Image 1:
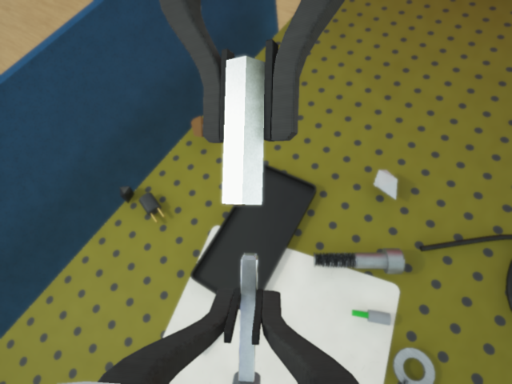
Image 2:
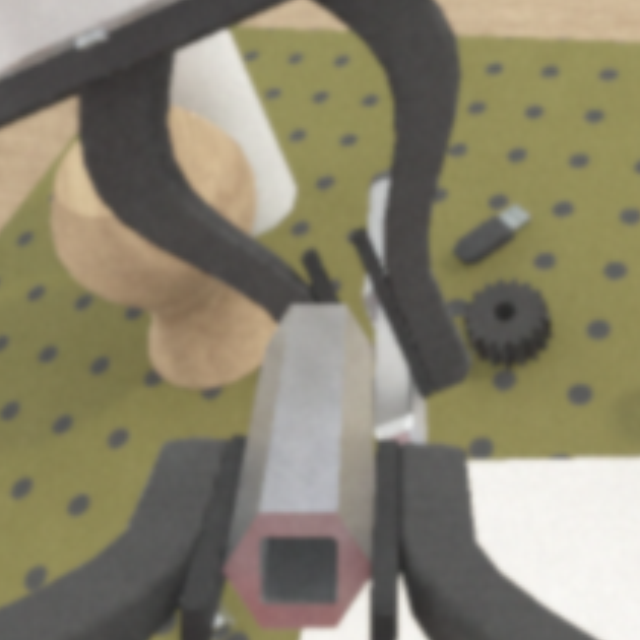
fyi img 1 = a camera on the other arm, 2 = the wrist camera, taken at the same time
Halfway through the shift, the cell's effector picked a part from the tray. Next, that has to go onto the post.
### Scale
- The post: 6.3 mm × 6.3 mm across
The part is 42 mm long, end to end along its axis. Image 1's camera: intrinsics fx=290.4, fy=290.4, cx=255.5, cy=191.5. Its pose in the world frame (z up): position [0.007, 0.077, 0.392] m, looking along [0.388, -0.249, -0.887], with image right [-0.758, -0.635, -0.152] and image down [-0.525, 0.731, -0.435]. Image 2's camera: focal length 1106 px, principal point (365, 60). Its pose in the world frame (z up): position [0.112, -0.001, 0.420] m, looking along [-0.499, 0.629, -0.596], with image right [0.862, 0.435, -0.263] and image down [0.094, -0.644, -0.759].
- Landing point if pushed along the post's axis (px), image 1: (240, 276)
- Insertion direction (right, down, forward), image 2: [0.02, -0.17, 0.99]
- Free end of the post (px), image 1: (249, 254)
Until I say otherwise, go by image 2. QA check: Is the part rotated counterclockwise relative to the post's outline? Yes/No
No
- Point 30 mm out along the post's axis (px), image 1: (251, 179)
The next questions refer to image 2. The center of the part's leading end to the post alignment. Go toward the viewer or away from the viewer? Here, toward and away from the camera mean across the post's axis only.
Away
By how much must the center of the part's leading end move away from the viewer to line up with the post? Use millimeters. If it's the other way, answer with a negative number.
+24.6
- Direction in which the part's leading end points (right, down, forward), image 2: [0.00, -0.21, 0.98]
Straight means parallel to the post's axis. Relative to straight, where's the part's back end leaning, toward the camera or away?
It's leaning away from the camera.
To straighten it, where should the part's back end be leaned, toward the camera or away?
It should be leaned toward the camera.
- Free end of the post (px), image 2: (400, 445)
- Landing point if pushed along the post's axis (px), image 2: (329, 281)
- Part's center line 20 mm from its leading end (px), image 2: (311, 433)
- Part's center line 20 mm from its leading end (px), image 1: (243, 138)
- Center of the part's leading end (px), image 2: (319, 346)
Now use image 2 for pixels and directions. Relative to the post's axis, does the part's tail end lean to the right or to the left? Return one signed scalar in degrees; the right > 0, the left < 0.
+1
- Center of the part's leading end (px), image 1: (242, 204)
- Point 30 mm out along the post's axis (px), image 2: (402, 571)
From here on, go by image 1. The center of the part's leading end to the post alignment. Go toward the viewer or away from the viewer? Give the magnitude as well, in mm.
27.0 mm away
